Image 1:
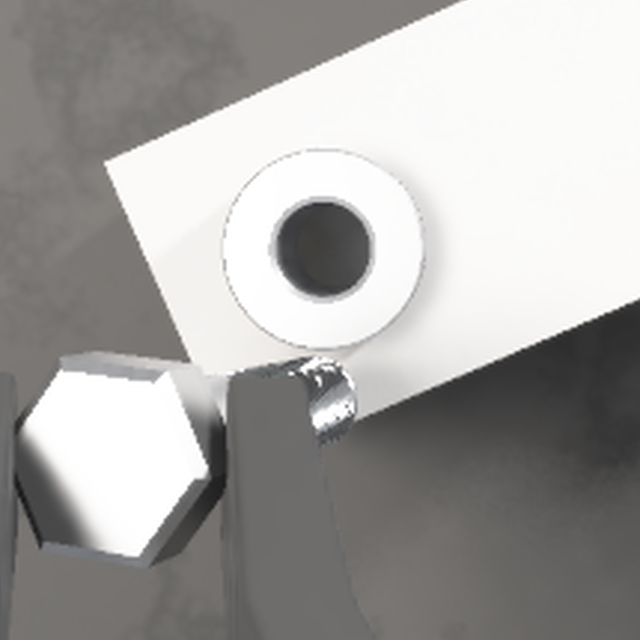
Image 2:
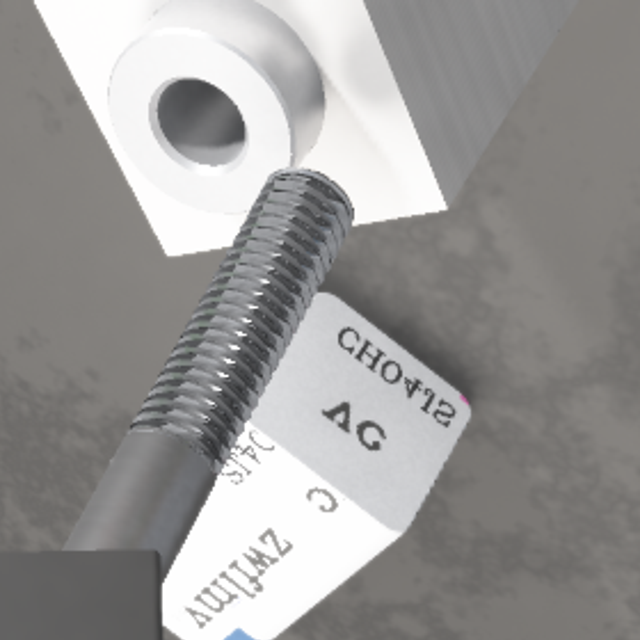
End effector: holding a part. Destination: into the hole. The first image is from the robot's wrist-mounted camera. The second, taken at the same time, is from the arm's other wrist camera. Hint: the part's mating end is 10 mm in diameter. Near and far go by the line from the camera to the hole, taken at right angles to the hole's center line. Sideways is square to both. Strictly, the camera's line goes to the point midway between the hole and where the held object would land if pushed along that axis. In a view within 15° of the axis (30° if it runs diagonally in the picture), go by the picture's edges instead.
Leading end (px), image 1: [314, 401]
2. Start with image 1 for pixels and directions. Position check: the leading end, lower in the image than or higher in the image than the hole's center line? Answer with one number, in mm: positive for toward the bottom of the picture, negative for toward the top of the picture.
+16.1
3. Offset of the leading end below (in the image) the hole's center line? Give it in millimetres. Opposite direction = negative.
+16.1
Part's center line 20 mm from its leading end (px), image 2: [228, 352]
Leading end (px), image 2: [311, 200]
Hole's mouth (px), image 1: [322, 249]
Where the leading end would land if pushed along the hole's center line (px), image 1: [318, 396]
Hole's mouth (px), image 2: [198, 127]
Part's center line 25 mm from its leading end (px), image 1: [247, 420]
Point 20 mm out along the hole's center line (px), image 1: [311, 251]
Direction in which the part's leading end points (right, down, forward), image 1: [0.31, -0.02, 0.95]
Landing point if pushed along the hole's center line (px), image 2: [339, 159]
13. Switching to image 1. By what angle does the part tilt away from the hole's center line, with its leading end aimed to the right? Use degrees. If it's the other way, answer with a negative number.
+12
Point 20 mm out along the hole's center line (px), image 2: [110, 239]
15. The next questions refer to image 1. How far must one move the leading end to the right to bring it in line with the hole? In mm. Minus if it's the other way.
+0.4
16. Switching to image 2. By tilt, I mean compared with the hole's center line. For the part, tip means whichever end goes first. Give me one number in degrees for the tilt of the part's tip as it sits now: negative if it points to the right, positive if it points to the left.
+6°
